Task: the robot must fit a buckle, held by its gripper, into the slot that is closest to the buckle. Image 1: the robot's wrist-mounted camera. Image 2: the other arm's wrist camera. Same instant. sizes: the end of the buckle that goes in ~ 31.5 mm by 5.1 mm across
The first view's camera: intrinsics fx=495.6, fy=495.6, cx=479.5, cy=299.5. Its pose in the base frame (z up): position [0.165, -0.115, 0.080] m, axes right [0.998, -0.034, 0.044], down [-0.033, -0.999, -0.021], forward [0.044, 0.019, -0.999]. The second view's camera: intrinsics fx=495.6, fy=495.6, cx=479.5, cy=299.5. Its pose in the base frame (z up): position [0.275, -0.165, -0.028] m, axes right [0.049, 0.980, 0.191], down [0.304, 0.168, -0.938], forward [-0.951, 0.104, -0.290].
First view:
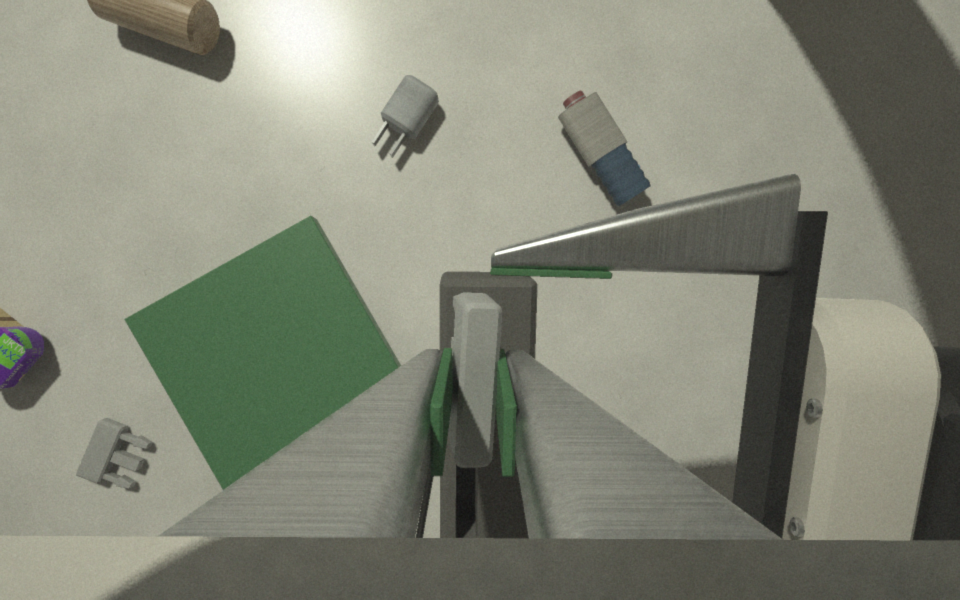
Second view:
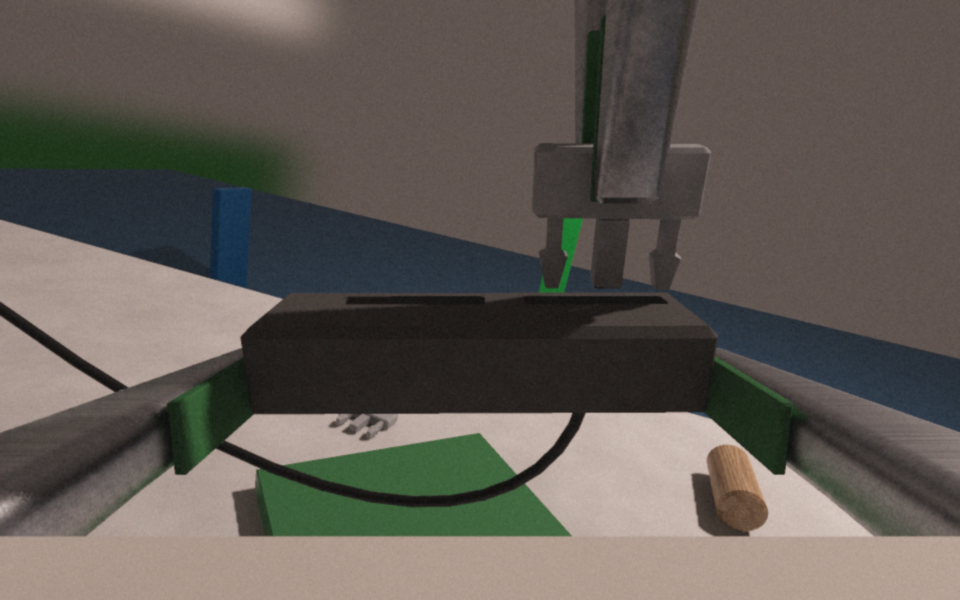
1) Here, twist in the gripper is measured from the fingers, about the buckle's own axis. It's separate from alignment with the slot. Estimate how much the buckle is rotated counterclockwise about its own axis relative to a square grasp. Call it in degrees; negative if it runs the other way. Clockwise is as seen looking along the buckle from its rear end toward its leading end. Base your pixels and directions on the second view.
-3
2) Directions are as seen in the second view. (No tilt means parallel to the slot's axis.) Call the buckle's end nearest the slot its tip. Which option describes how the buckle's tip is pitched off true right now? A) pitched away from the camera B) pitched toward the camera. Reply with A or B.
A
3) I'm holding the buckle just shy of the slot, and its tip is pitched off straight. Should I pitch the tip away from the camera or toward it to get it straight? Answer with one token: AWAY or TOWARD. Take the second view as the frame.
TOWARD
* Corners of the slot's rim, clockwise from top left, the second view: (522, 296), (660, 295), (670, 304), (525, 304)
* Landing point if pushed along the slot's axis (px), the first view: (460, 345)
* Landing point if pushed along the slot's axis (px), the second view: (604, 297)
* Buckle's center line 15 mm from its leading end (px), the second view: (612, 222)
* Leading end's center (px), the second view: (605, 285)
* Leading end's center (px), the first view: (460, 348)
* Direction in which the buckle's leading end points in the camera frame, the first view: [-0.16, -0.17, 0.97]
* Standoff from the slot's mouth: 2.9 mm
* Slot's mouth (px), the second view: (594, 299)
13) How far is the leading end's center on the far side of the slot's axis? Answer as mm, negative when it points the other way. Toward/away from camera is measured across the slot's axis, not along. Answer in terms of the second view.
2.8
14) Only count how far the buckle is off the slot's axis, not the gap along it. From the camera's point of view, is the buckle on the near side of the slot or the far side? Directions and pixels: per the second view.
The far side.
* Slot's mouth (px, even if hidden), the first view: (467, 355)
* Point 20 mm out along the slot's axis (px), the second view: (601, 212)
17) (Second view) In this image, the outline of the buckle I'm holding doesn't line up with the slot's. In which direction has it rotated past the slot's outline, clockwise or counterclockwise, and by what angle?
Clockwise, 3°.
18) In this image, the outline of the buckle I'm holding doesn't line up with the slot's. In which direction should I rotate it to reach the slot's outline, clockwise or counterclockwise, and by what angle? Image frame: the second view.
Counterclockwise, 3°.
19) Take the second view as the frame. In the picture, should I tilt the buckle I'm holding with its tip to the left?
No
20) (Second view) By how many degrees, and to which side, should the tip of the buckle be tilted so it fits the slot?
2° to the right
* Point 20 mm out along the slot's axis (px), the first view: (470, 379)
